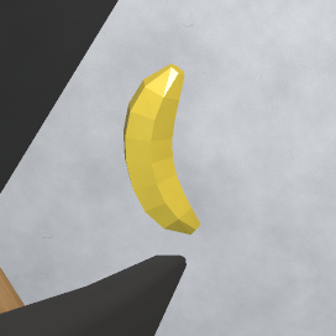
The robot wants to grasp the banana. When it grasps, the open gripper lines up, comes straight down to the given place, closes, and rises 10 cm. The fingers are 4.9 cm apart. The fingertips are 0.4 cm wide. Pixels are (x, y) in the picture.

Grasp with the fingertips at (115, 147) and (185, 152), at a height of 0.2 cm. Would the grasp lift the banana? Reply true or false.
true
